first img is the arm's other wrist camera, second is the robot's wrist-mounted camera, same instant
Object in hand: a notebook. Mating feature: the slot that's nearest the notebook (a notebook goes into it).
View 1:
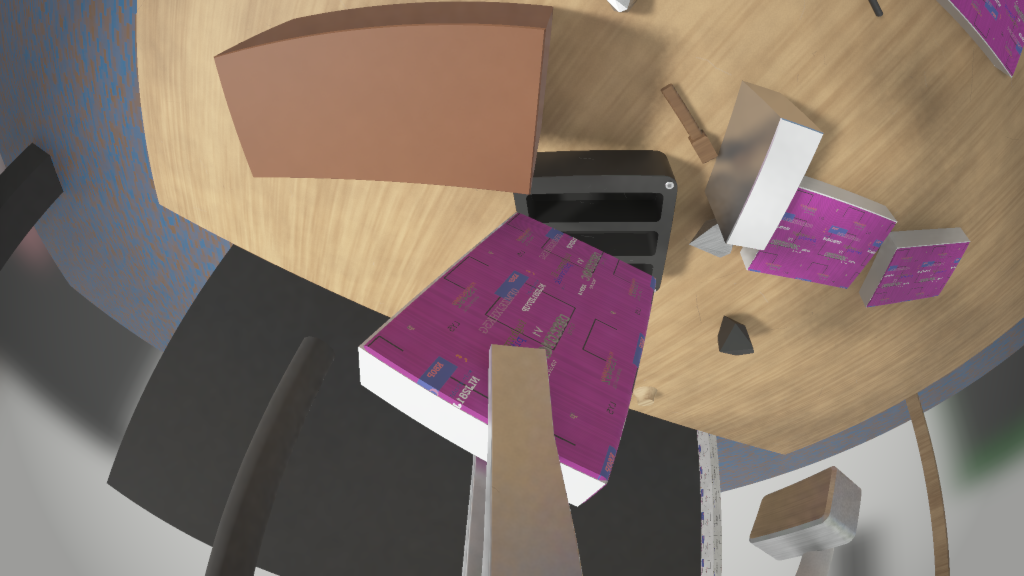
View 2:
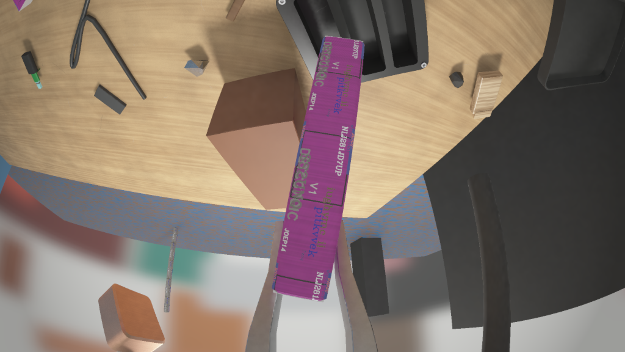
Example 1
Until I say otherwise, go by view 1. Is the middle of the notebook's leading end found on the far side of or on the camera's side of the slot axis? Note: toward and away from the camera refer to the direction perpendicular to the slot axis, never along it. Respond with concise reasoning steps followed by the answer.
View 1: leading end at (579, 259), slot at (595, 207)
View 2: leading end at (339, 81), slot at (326, 42)
Let g be the gap along the axis, d the offset away from view 1's camera, and s the offset to the right in view 1
s ≈ -9.0 mm
In view 1 it looks 26.1 mm out along the axis: 0.6 g + 0.8 d + 0.03 s = 26.1
In view 2 it looks 3.3 mm across the axis (right is positive): 0.99 d - 0.16 s = 3.3
Solving: g = 41.4 mm, d = 1.9 mm
Answer: far side
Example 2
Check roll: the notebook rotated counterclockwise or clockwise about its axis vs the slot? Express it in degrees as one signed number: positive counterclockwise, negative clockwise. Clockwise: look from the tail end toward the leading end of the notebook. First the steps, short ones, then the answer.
Across its leading end, its midline runs from (512, 227) to (648, 293)
Matched to the slot, that would run from (509, 250) to (656, 270)
So it's rolled about 20° clockwise
Answer: -20
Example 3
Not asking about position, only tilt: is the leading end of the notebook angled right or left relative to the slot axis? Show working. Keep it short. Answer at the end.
Leading end at (579, 259)
50 mm back along its center line: (548, 312)
If it were straight, that would be at (577, 341)
The difference has a component of 28.5 px left
At about 2.39 px/mm, that's 28.5 / 2.39 = 11.9 mm
Its tail end leans asin(11.9 / 50) = 14° that way, so its leading end points right
Answer: right
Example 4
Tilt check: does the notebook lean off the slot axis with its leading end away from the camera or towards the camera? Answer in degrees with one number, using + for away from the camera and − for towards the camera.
19
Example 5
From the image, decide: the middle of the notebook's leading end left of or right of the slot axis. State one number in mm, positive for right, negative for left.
-9.0
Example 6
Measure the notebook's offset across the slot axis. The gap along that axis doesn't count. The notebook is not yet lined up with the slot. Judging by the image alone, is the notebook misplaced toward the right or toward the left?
Toward the left
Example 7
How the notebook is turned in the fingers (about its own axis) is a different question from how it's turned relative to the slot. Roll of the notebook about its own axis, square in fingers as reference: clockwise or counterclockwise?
counterclockwise
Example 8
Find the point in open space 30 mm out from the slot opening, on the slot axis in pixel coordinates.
(596, 241)
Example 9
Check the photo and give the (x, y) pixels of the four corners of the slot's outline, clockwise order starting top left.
(525, 194), (664, 192), (660, 222), (529, 223)
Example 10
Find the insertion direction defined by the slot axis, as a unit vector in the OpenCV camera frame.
[0.13, -0.75, 0.64]
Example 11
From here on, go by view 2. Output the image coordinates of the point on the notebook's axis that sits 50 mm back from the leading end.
(326, 155)
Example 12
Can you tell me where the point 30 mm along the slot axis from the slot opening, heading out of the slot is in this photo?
(330, 61)
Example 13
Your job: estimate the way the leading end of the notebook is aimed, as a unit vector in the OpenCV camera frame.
[0.18, -0.96, 0.19]
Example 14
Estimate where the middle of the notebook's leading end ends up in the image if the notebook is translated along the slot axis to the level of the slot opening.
(332, 50)
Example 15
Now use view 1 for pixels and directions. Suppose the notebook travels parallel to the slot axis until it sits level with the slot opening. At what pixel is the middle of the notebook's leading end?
(580, 210)
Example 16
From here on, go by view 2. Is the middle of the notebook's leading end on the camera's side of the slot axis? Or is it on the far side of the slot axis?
far side
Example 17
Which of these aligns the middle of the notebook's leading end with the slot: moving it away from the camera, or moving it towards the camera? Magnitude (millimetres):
towards, 8.6 mm
